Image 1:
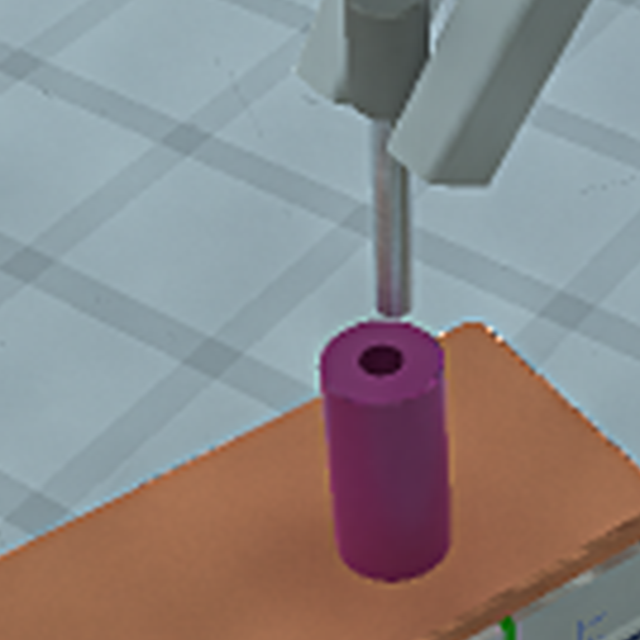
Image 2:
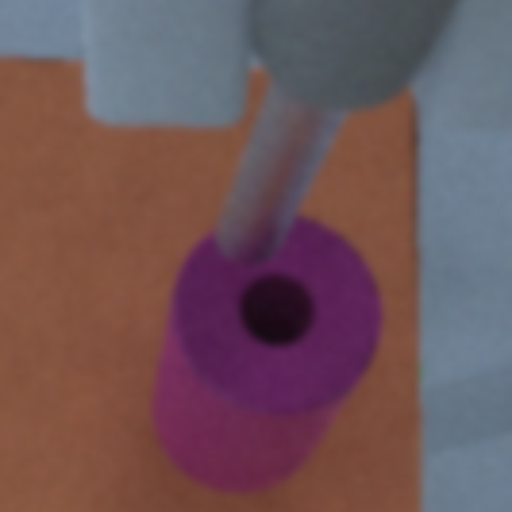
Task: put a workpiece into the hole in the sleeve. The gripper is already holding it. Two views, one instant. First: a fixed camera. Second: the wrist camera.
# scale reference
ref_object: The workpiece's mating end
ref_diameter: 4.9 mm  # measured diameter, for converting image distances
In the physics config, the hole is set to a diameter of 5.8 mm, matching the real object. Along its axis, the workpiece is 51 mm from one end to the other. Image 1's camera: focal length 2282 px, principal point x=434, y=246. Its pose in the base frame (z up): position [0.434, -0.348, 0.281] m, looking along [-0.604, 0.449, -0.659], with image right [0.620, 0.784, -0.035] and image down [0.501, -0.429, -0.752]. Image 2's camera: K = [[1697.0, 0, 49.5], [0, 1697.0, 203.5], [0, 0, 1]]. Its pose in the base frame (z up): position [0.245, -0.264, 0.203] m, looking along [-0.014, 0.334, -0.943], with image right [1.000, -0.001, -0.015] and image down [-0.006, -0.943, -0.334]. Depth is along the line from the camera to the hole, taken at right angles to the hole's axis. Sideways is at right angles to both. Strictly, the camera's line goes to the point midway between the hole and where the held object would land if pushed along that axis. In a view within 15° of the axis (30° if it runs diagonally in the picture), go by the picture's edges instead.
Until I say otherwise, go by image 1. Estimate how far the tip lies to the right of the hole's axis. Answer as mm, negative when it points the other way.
2.1
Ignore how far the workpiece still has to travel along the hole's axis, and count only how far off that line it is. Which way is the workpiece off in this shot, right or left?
It's off to the right.
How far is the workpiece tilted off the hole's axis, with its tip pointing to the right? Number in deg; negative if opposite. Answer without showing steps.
-2
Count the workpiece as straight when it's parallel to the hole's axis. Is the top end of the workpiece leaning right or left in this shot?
Right.
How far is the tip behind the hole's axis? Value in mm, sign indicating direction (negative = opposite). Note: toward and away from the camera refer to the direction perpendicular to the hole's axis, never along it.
4.5
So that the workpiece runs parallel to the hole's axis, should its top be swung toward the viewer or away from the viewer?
away
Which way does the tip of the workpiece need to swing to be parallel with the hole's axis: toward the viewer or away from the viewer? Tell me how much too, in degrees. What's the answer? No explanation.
2 degrees toward
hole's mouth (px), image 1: x=381, y=360
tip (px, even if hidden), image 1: x=394, y=307
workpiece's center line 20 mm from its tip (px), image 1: x=391, y=192
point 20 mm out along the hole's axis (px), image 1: x=373, y=243
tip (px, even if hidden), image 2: x=247, y=235
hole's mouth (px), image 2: x=276, y=309
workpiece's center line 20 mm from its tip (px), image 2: x=291, y=135
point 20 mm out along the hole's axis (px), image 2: x=311, y=225
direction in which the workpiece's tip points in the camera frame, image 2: [-0.03, 0.34, 0.94]
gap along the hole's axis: 4.8 mm
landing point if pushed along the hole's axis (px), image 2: x=241, y=255
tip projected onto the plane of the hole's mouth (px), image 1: x=396, y=335
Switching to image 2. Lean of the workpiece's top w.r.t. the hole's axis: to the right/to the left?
right
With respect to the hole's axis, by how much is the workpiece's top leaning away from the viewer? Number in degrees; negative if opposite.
1
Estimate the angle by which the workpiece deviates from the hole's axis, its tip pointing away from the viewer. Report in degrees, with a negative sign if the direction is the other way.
-1
